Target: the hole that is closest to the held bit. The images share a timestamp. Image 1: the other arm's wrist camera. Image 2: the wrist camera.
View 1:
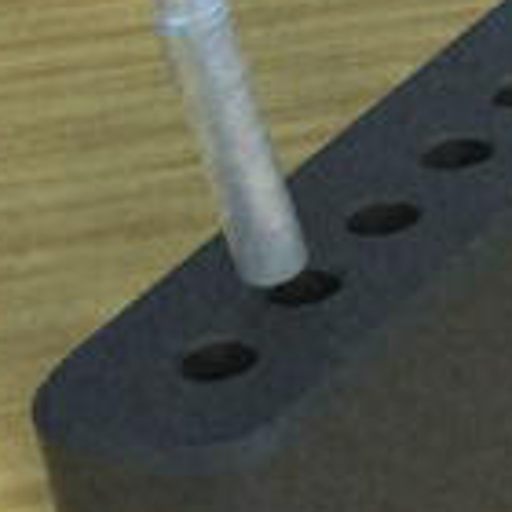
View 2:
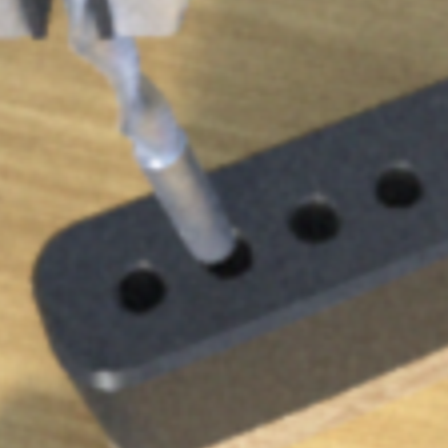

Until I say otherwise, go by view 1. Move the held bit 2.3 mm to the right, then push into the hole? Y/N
No. Tilt the held bit's back end 5° to the right and 5° further from the camera, pivoting on its leading end. Then make that move, and push it straight in.
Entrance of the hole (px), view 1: [301, 282]
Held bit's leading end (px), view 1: [274, 269]
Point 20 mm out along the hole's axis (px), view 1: [265, 98]
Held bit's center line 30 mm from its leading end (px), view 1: [189, 6]
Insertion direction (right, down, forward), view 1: [0.24, 0.87, 0.43]
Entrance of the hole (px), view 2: [228, 254]
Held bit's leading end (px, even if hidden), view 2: [212, 242]
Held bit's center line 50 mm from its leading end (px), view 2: [105, 47]
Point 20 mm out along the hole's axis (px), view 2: [213, 186]
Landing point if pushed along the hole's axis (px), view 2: [214, 248]
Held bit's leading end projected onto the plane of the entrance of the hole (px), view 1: [278, 287]
